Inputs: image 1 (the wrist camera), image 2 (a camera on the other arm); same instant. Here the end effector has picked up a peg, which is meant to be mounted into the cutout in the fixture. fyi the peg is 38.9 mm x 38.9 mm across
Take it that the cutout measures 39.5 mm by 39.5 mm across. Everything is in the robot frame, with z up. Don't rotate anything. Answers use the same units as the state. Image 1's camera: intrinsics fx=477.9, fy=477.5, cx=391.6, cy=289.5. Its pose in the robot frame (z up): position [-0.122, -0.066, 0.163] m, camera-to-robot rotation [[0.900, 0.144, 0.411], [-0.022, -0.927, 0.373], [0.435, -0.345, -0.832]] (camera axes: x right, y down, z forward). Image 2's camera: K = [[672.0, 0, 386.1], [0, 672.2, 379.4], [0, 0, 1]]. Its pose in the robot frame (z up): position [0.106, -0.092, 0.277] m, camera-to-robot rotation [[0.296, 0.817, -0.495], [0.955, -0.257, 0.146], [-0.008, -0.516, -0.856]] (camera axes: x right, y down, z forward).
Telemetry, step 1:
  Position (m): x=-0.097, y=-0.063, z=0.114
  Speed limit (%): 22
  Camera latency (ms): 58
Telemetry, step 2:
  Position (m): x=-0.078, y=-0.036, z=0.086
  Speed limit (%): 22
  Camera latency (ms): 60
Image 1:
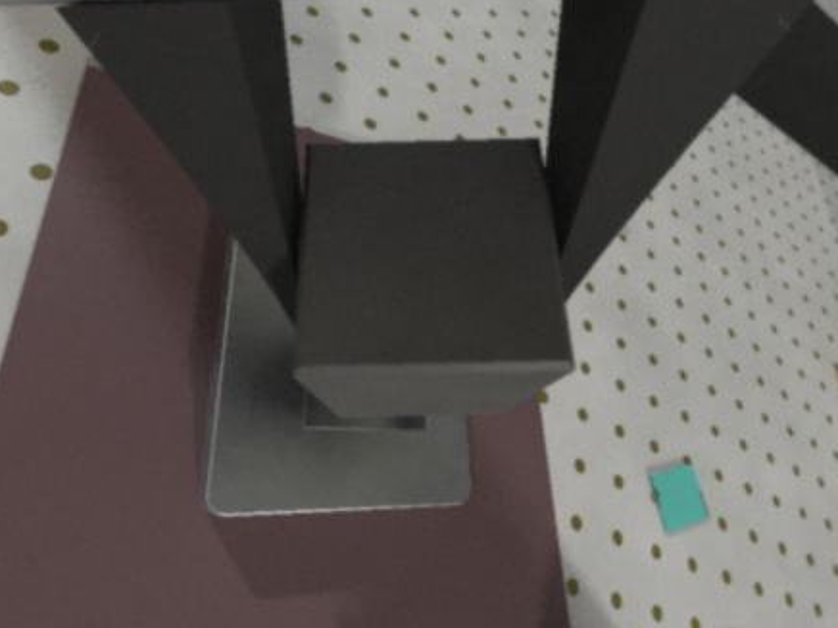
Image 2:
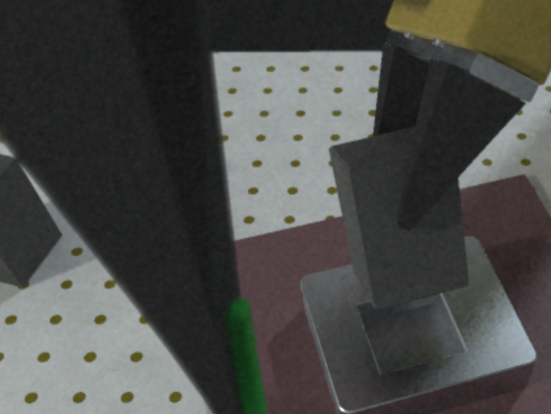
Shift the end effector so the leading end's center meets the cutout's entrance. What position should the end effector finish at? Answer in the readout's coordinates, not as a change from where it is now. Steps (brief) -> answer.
Now at x=-0.078, y=-0.036, z=0.086
Move by x=0.001, y=0.001, z=-0.032
x: -0.078 + 0.001 = -0.077
y: -0.036 + 0.001 = -0.035
z: 0.086 - 0.032 = 0.054
So: x=-0.077, y=-0.035, z=0.054

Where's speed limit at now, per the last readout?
22%
